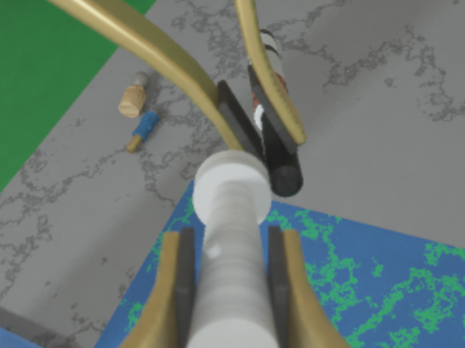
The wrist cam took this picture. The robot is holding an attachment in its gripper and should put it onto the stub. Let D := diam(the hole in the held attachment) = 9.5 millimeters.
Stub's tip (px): (286, 184)
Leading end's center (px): (232, 184)
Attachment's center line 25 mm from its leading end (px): (232, 232)
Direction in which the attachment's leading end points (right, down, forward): [0.00, -0.35, 0.94]
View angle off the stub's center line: 26°
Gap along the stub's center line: 2.1 mm
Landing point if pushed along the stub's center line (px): (232, 180)

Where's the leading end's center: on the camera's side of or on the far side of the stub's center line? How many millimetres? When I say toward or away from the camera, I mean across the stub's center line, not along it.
2.6 mm to the camera's side

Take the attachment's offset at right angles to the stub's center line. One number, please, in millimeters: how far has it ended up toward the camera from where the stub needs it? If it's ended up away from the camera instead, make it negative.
+2.6 mm

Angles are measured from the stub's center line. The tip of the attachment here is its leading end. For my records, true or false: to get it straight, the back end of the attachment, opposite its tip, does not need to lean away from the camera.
False

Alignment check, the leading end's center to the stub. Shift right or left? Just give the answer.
Right

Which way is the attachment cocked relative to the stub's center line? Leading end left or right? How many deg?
0°
